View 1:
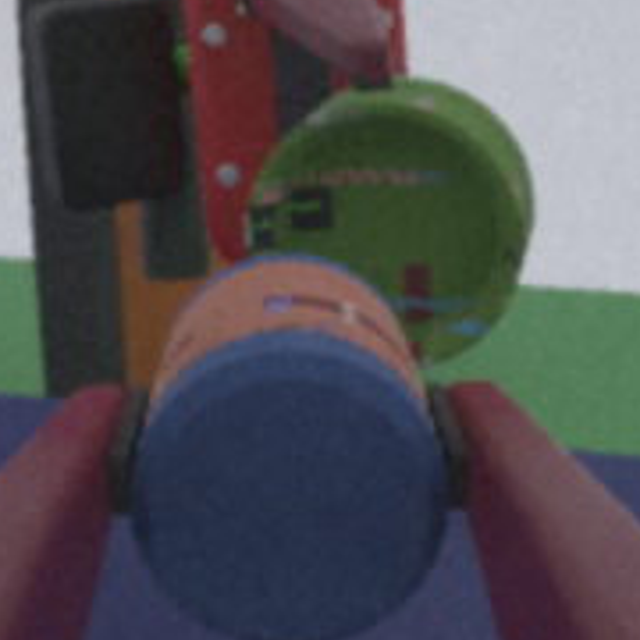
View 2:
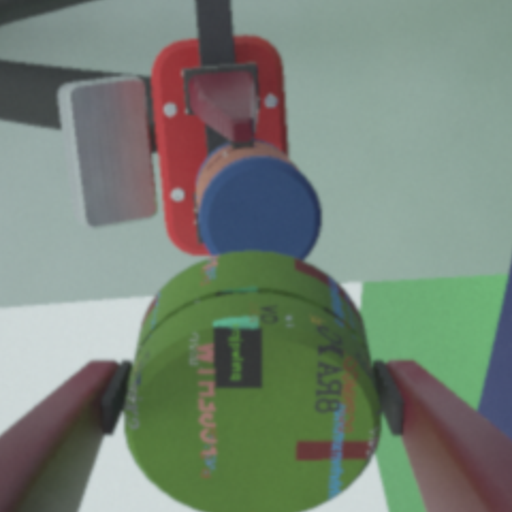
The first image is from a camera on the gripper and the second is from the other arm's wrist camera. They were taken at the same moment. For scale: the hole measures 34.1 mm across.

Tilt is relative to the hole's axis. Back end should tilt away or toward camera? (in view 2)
toward
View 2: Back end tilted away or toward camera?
away
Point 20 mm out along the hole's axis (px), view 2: (252, 294)
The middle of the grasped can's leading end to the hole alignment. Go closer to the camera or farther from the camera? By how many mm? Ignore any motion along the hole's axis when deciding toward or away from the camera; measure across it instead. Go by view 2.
Farther, 3.2 mm
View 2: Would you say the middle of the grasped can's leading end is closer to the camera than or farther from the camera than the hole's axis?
Closer
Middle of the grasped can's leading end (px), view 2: (261, 221)
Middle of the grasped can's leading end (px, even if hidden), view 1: (287, 368)
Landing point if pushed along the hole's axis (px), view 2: (264, 336)
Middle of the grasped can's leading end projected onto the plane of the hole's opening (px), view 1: (362, 254)
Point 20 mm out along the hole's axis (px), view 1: (356, 281)
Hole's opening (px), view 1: (382, 240)
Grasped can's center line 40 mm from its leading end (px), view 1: (289, 488)
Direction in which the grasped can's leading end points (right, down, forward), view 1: [0.00, -0.30, 0.95]
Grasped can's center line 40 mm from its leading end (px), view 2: (248, 191)
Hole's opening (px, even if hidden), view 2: (252, 351)
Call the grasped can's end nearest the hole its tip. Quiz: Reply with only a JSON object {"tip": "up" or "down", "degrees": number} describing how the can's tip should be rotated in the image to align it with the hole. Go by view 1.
{"tip": "up", "degrees": 6}
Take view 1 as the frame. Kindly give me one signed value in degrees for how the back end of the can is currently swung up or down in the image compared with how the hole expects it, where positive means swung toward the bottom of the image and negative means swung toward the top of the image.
-6°
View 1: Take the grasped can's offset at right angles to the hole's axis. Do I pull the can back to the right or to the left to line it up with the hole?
right
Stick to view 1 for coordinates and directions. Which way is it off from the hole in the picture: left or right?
Left
